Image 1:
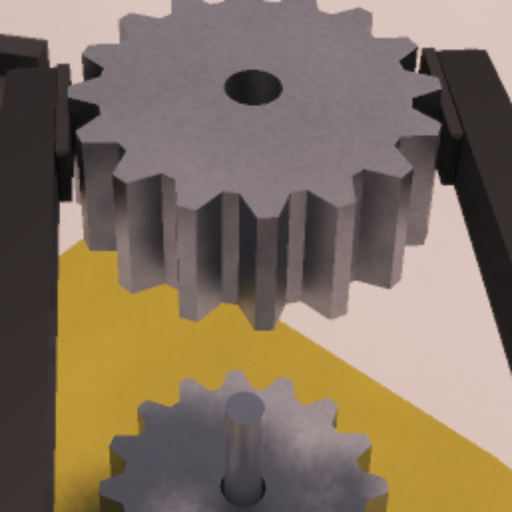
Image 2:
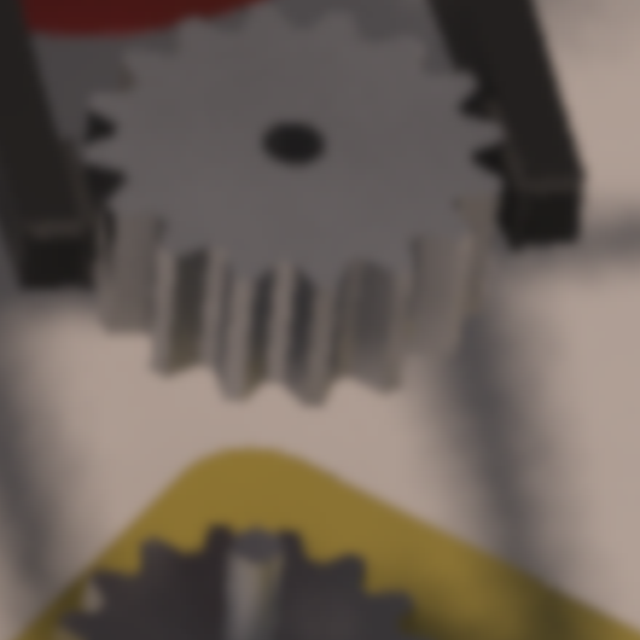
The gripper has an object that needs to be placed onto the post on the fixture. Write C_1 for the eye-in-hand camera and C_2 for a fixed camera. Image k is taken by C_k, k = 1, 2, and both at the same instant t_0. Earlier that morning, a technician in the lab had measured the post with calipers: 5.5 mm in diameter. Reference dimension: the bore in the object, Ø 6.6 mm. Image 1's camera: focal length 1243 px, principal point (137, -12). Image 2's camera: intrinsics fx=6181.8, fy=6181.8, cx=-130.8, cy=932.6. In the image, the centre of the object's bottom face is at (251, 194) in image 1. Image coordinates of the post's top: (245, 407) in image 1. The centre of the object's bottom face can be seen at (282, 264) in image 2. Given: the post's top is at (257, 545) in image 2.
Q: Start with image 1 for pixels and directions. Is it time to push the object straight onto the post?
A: Yes. It's lined up and straight, so guide it straight on.
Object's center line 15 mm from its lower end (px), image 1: (253, 96)
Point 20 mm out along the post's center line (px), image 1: (247, 307)
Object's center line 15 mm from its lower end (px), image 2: (293, 153)
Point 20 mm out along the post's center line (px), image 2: (269, 410)
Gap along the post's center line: 40.1 mm
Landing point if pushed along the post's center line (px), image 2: (256, 542)
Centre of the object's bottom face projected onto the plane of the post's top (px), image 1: (245, 410)

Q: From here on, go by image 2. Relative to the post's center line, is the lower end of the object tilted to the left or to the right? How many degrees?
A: 0°
